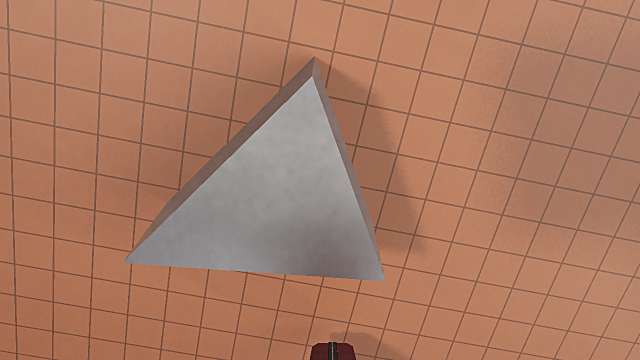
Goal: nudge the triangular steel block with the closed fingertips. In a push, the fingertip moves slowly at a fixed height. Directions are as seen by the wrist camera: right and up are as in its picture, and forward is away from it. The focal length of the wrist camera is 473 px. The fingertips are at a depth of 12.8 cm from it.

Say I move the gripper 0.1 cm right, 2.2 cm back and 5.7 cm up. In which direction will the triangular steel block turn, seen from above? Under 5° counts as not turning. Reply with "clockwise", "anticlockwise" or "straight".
anticlockwise
